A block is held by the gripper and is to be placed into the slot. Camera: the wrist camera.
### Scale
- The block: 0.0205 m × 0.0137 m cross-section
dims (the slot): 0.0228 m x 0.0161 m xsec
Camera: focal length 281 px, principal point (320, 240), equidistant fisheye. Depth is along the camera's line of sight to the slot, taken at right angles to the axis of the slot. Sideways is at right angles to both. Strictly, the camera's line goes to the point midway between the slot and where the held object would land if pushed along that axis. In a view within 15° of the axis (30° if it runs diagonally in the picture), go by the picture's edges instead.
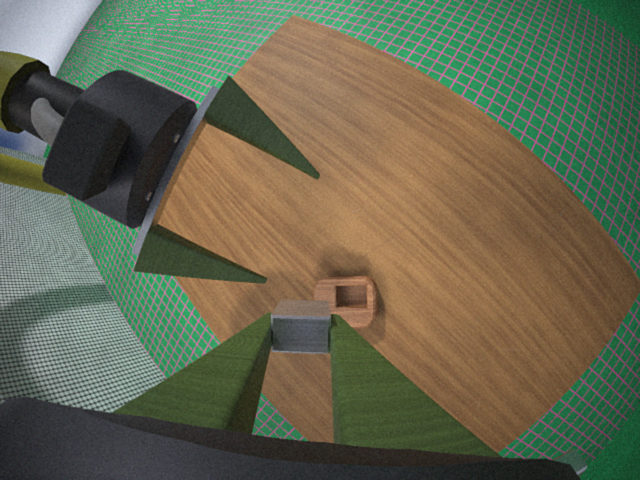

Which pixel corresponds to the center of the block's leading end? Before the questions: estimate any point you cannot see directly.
(304, 314)
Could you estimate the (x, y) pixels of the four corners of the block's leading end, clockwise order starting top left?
(283, 301), (326, 302), (325, 328), (283, 327)
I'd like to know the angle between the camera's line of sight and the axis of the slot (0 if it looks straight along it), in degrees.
16°
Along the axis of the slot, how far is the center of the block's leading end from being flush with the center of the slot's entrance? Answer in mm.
Unclear from this far: probably 75 to 96 mm. A closer look would settle it.
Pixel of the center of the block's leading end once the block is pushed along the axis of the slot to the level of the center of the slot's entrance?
(350, 293)
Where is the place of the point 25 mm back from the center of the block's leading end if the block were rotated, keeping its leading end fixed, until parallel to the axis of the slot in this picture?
(277, 327)
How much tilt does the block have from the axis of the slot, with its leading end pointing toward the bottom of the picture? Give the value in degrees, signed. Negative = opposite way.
-12
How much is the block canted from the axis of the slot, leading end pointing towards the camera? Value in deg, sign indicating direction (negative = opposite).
-16
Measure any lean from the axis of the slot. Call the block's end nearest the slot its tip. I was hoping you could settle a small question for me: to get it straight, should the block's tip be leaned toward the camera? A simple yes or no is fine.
Yes
